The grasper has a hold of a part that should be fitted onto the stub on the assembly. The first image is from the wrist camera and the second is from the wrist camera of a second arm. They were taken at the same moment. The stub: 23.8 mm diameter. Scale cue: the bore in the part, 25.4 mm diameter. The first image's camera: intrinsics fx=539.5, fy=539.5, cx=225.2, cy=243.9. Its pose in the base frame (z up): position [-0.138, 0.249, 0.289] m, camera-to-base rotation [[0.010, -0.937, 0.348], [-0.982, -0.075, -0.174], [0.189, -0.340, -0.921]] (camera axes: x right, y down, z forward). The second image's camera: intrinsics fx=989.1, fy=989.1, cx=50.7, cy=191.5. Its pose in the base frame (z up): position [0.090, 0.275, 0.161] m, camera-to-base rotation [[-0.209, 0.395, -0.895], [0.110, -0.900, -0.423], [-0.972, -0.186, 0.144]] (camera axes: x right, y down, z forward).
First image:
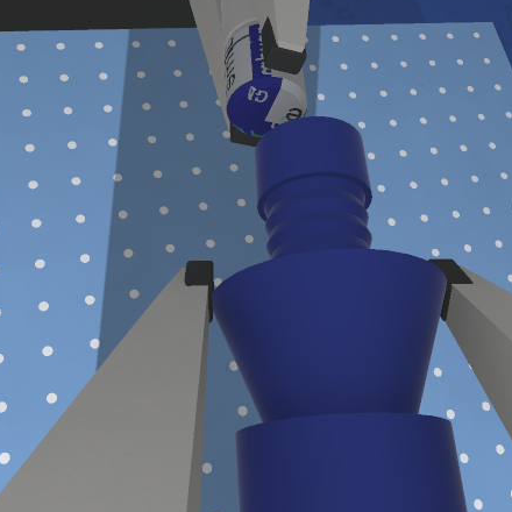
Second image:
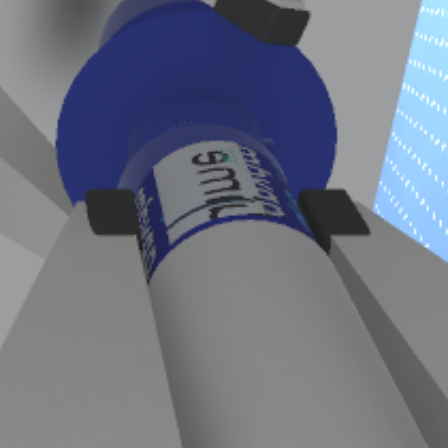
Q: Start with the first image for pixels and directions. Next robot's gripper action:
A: Swing the part's tail end 5° towards the camera, pivoting on its leading end. Move the part 10.4 mm left and 7.6 mm towards the camera. Then push it straight on.

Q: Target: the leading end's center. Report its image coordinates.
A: (307, 151)

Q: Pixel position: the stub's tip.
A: (267, 113)

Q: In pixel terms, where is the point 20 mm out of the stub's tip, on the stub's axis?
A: (272, 166)

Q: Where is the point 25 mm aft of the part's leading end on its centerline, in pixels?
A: (316, 226)

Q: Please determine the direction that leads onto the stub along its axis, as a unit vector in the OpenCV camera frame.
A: [-0.02, -0.84, 0.54]

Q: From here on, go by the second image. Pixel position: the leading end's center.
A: (207, 250)

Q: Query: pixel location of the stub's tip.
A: (209, 208)

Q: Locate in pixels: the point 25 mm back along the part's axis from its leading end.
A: (199, 189)

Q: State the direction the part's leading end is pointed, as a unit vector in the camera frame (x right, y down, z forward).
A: [-0.08, 0.41, -0.91]

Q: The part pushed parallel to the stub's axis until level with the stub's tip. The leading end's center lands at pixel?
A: (216, 281)

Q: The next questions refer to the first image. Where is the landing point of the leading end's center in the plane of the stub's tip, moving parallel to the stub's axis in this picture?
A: (304, 126)
